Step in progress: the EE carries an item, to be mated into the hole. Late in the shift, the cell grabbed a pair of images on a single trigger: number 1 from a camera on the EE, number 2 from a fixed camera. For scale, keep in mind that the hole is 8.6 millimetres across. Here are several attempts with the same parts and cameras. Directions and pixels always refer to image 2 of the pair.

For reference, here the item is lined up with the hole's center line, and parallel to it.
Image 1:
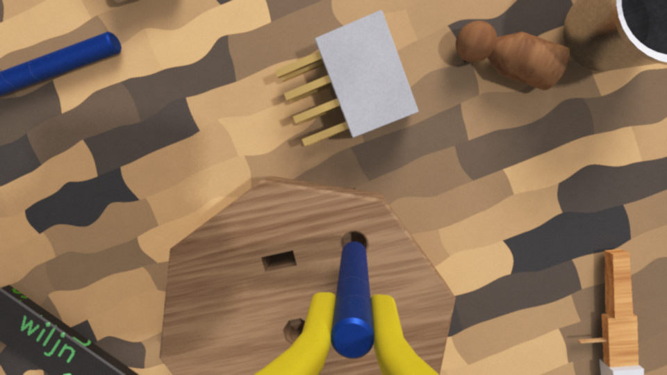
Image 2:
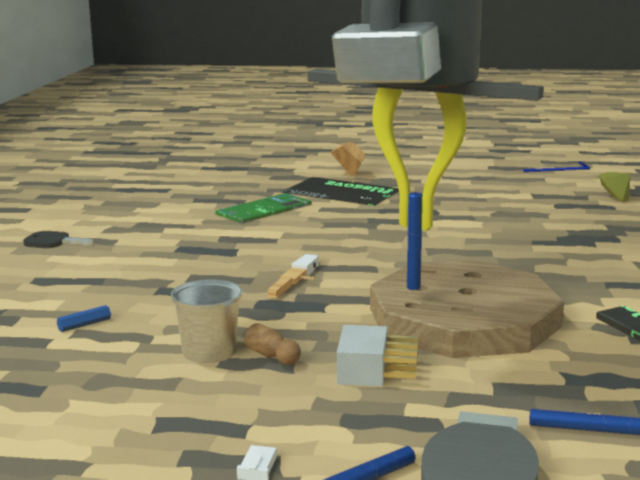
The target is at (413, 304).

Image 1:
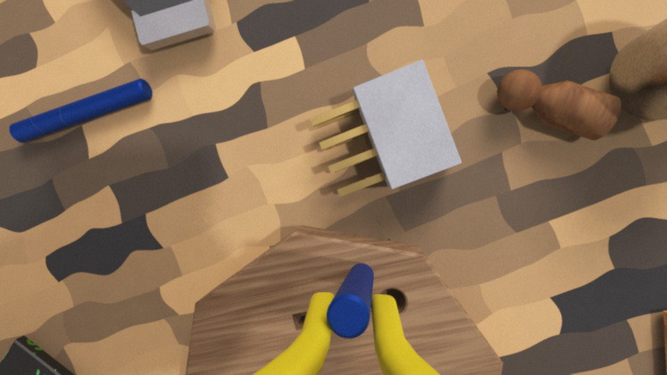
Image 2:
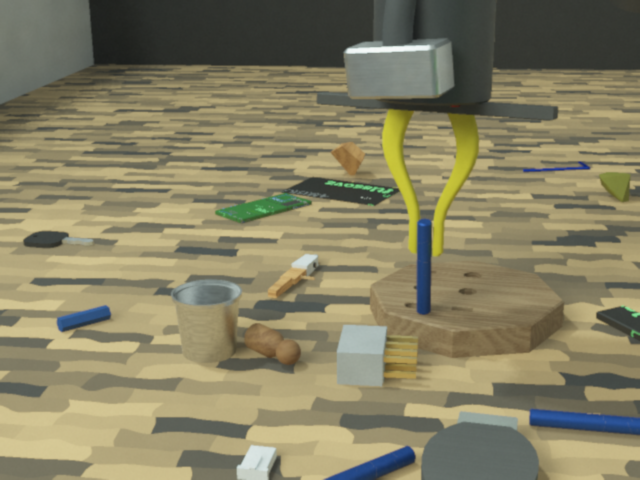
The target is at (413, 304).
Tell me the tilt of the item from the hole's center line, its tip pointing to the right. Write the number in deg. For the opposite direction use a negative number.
1
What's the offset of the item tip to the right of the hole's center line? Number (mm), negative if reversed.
5.6
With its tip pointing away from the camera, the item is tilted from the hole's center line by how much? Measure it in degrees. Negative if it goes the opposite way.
8
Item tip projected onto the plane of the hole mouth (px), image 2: (423, 313)
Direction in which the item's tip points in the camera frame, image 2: [0.04, 0.90, 0.44]

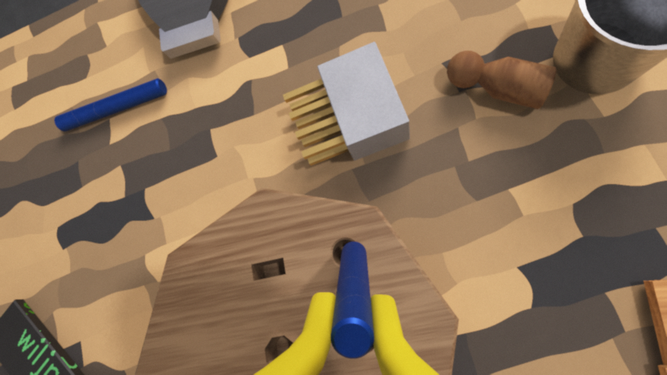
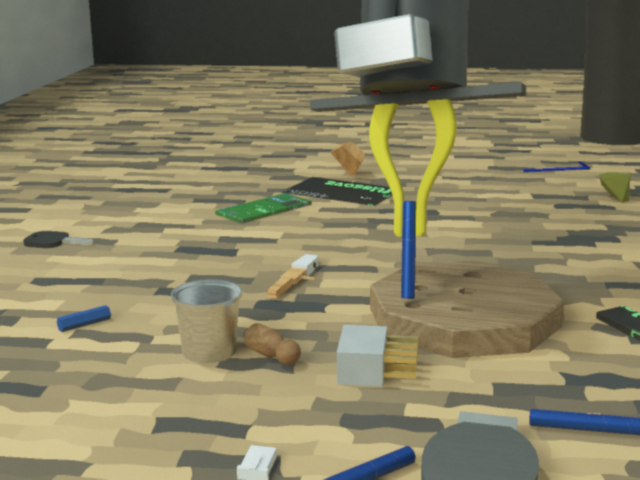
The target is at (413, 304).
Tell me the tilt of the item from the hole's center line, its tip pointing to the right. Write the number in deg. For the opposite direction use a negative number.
0
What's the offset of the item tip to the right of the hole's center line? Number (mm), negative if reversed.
-2.9
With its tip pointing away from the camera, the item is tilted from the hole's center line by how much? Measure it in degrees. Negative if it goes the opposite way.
-22
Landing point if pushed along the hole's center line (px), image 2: (407, 303)
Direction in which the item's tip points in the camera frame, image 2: [-0.03, 1.00, -0.05]

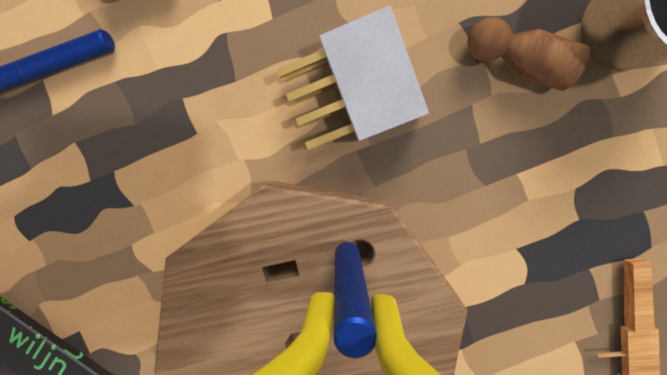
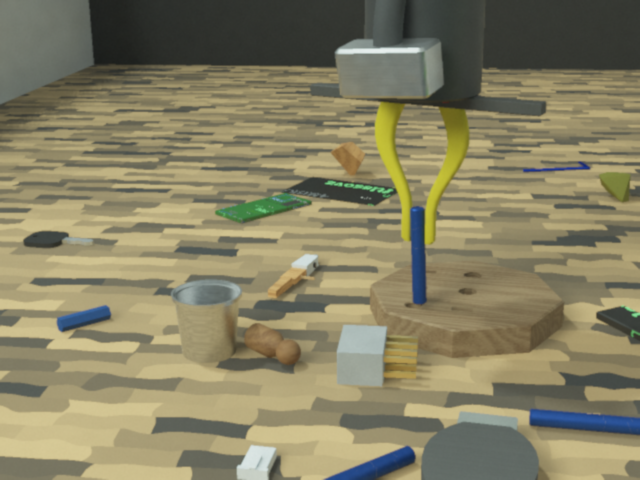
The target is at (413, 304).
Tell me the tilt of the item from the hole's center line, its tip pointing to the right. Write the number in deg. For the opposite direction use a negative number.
3
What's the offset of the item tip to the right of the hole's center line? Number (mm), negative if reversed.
3.5
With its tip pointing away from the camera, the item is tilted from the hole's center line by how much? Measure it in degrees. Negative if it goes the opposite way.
-1
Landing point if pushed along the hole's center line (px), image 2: (419, 306)
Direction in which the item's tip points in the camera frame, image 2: [0.05, 0.95, 0.30]
